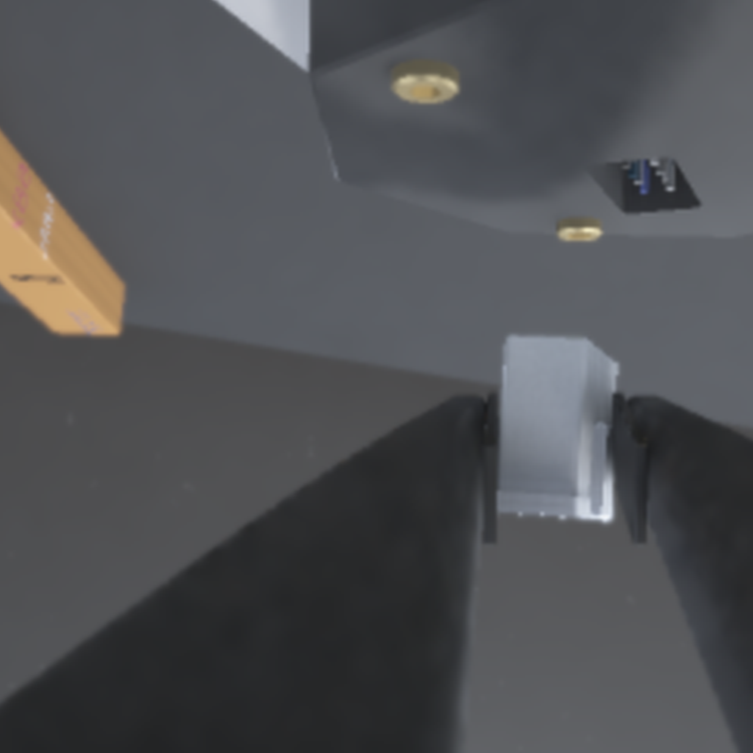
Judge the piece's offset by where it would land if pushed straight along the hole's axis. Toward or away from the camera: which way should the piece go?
Toward the camera
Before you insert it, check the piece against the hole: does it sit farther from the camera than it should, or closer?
Farther
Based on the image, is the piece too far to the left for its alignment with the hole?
Yes
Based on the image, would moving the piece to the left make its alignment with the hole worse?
Yes
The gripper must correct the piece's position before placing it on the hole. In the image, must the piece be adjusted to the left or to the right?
To the right
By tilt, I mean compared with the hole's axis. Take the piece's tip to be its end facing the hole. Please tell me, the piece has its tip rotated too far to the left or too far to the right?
Too far to the right.
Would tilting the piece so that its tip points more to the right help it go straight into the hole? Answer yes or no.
no
